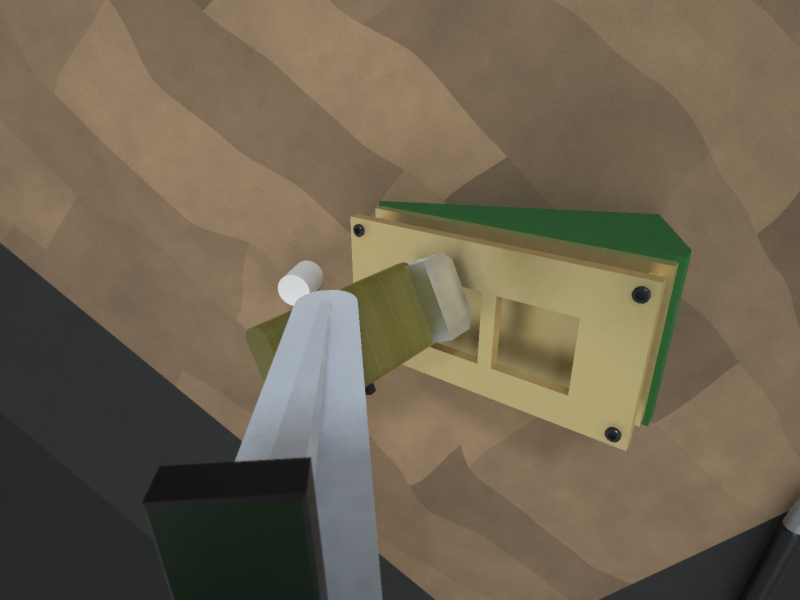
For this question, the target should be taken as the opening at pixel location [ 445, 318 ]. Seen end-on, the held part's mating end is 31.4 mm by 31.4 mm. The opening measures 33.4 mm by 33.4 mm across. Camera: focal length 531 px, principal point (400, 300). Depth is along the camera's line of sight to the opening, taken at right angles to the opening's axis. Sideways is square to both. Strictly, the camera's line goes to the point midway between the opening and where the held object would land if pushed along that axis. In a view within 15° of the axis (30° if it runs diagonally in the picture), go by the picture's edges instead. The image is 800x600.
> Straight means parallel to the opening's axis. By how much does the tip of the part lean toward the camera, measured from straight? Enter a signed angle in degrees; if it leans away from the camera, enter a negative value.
5°

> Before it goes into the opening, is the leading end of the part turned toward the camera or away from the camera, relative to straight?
toward

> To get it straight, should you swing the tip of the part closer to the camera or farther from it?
farther

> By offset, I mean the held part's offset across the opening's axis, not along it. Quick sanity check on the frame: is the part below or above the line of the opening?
Above

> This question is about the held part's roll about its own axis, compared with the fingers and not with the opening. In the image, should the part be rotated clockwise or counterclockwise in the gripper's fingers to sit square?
clockwise

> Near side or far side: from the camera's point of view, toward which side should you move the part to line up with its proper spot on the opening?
Far side

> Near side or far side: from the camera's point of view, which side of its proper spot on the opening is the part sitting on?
Near side

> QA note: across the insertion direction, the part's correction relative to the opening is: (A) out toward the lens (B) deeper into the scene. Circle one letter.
B

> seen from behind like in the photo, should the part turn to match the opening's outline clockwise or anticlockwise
clockwise
